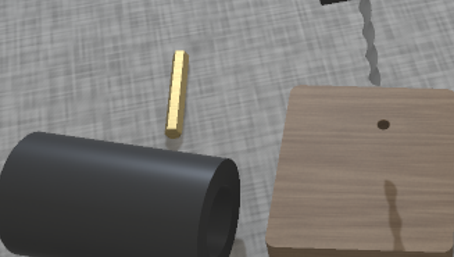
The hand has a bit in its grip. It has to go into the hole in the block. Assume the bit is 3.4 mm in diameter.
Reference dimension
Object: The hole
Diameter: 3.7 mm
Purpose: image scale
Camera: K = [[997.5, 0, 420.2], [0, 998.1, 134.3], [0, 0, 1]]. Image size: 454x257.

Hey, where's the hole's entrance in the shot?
(383, 124)
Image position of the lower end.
(375, 83)
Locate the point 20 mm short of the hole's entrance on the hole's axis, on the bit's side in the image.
(381, 77)
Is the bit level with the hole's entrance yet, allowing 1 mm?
No
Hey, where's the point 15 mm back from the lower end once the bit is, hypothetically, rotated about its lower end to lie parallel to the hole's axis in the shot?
(373, 44)
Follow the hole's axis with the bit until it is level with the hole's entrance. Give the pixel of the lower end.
(377, 126)
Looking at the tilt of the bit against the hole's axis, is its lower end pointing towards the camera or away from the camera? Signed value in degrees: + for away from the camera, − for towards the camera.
-1
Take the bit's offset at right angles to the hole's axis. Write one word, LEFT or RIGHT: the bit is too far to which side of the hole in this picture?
LEFT
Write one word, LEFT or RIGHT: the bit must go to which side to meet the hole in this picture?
RIGHT
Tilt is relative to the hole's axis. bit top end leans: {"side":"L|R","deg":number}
{"side":"L","deg":4}
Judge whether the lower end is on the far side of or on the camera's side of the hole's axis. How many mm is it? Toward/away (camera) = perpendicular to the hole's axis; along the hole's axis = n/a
0.5 mm to the camera's side
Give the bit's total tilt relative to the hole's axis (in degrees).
4
